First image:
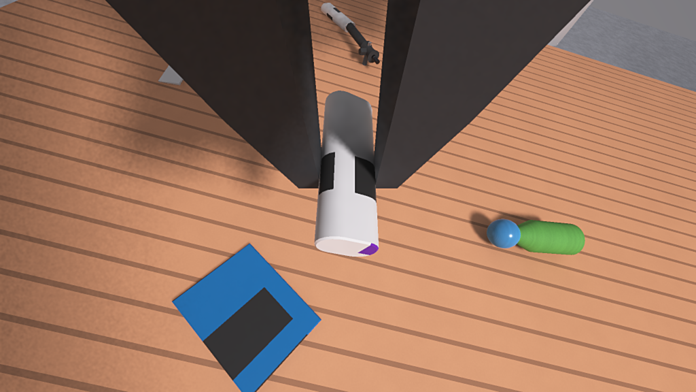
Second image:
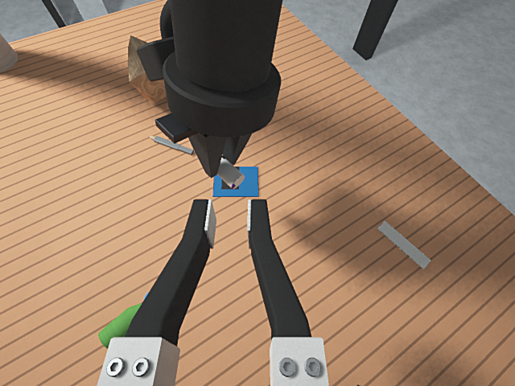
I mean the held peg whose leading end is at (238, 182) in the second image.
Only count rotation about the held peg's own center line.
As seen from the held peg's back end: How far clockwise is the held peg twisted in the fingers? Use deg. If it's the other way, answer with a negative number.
27
